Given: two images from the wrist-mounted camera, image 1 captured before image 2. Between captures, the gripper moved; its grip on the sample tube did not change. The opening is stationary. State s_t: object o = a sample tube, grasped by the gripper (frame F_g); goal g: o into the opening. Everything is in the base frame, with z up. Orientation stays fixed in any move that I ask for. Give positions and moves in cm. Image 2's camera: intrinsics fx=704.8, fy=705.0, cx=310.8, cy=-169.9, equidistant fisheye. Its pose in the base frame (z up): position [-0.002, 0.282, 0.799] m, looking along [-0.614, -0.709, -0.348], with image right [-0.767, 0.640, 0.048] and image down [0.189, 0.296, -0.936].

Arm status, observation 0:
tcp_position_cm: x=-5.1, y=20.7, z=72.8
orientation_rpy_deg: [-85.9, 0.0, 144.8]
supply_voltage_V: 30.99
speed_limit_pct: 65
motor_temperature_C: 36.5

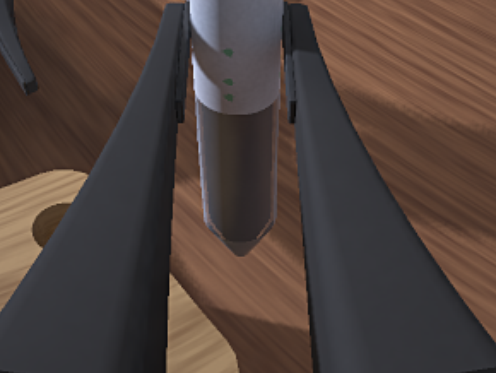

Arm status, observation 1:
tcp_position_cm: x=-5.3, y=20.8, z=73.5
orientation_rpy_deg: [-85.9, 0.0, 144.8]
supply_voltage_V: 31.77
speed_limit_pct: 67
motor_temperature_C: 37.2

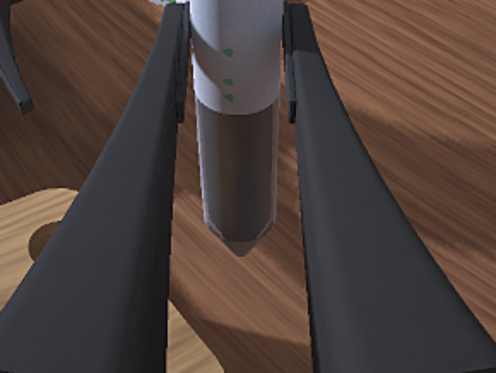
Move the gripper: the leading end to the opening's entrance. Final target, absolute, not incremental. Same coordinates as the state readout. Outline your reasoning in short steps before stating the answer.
Now at x=-5.3, y=20.8, z=73.5
Move by x=2.9, y=-2.9, z=-1.1
x: -5.3 + 2.9 = -2.4
y: 20.8 - 2.9 = 17.9
z: 73.5 - 1.1 = 72.4
Final answer: x=-2.4, y=17.9, z=72.4
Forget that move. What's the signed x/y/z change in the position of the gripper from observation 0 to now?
x=-0.2, y=0.1, z=0.7
